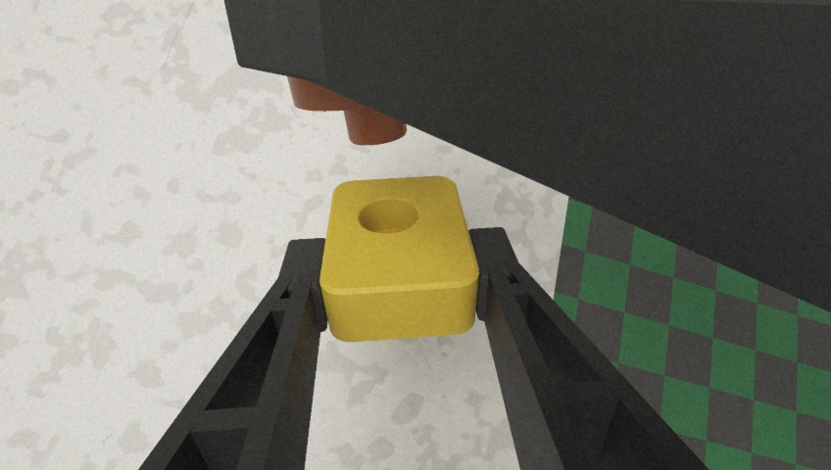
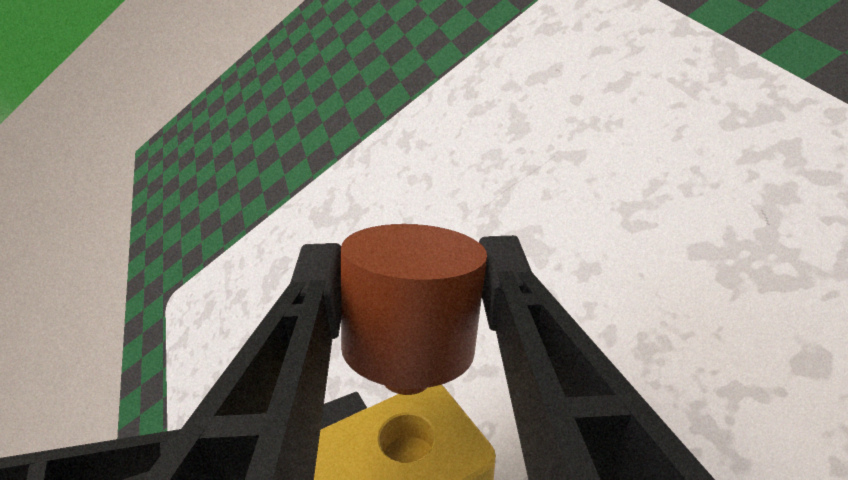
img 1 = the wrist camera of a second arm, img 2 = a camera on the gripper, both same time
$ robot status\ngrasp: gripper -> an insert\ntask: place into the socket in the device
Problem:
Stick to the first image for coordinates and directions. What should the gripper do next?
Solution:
Tilt the insert's tail end 4.9 deg to the right and 9.0 deg nearer to the camera, pivoting on its tip. Move the insert 1.0 mm to the right and 1.4 mm nearer to the camera. Then push it straight in.
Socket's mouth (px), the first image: (388,214)
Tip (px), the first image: (378,136)
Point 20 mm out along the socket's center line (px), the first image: (383,142)
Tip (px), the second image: (406,378)
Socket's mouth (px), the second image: (406,436)
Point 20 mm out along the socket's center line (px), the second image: (403,385)
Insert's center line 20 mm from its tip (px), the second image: (410,310)
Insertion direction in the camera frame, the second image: [0.02, 0.87, 0.50]
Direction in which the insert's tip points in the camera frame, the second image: [-0.07, 0.93, 0.36]
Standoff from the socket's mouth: 20.8 mm
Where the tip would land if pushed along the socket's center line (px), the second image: (409,431)
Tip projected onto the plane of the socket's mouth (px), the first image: (384,211)
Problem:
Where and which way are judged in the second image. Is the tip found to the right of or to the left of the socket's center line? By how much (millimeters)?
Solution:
0.8 mm right
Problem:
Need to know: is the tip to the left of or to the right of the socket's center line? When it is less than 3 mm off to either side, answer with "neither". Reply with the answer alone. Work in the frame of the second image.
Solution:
neither
